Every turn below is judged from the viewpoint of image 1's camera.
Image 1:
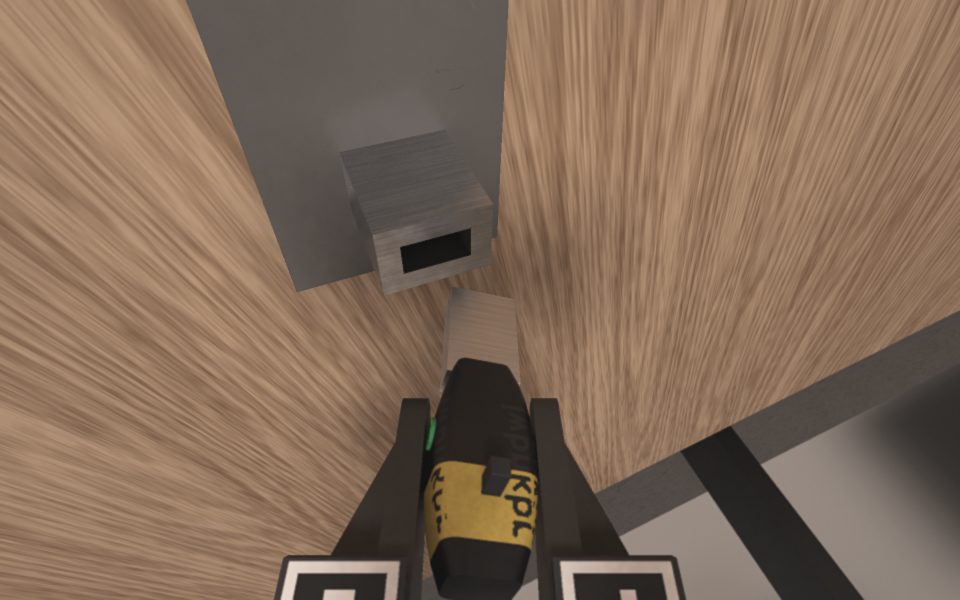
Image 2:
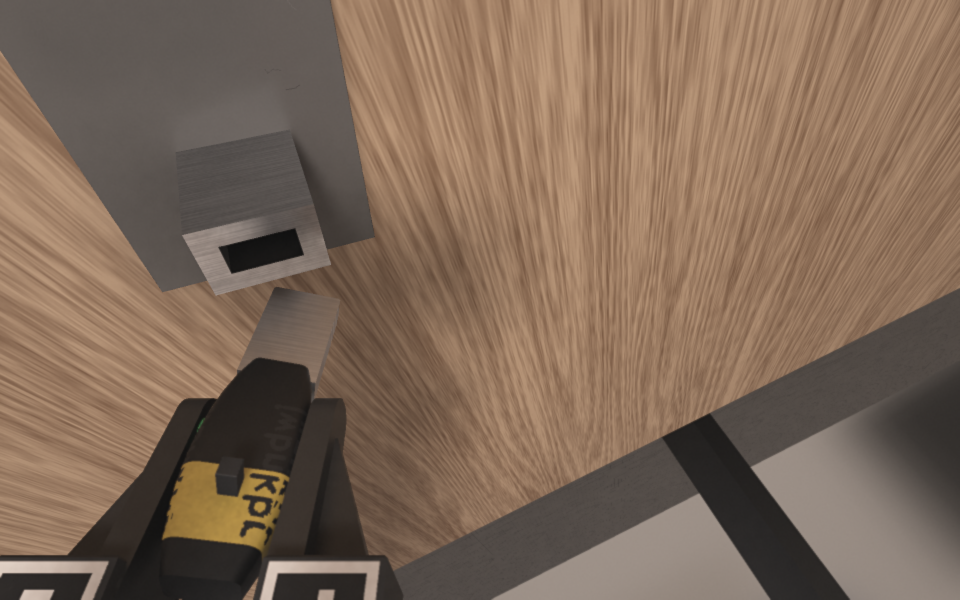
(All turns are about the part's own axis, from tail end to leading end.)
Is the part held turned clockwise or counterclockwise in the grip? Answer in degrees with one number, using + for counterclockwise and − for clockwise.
-15.0

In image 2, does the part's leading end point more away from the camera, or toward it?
away

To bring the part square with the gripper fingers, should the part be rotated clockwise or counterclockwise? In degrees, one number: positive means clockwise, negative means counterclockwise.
-15.0

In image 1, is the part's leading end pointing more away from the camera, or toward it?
away
